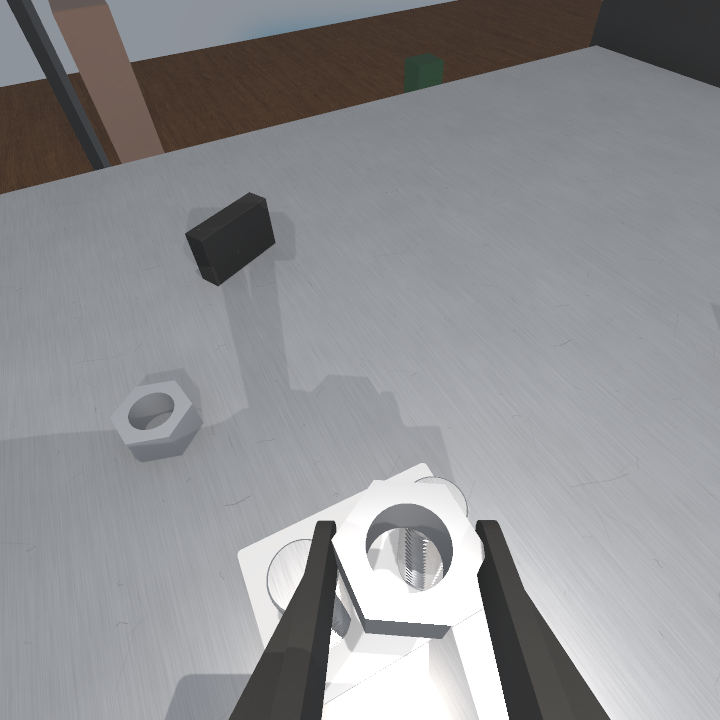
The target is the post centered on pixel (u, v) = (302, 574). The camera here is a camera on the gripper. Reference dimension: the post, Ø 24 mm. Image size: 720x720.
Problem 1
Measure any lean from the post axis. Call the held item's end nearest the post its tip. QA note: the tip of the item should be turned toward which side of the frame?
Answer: Right
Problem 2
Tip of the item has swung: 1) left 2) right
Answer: 1
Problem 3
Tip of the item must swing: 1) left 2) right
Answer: 2
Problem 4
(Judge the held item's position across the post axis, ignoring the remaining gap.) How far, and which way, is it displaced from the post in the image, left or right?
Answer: 32.2 mm right
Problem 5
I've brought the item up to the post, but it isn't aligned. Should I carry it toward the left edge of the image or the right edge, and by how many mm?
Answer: The left edge, 32.2 mm
